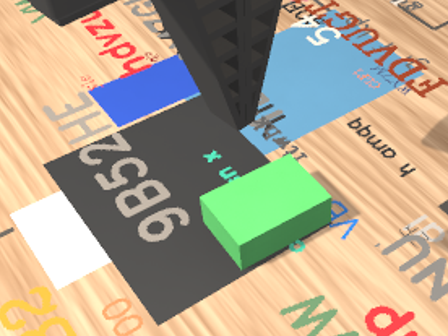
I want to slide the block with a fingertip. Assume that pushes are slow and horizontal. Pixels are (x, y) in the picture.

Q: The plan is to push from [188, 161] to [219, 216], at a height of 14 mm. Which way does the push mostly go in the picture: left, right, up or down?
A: down

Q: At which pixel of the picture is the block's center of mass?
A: [266, 209]

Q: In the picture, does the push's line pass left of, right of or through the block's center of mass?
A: Left of it

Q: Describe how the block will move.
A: It slides, and turns counterclockwise by about 25° (seen from above).
